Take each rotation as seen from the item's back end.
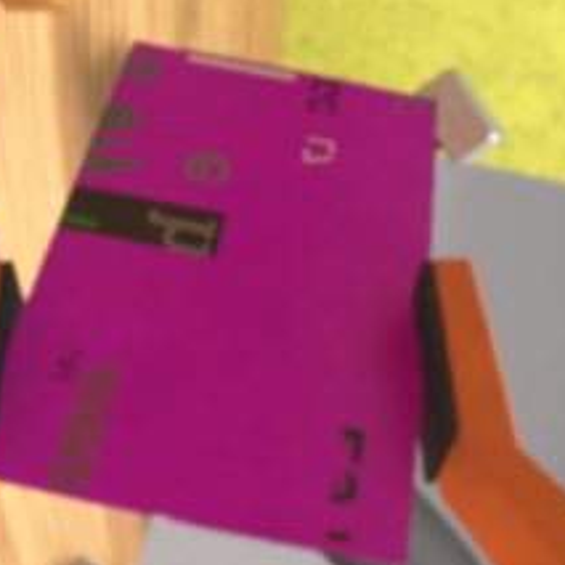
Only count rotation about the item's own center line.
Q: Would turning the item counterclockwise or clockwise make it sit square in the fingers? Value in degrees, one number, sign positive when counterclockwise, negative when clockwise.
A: 5
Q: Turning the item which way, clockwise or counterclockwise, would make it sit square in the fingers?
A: Counterclockwise
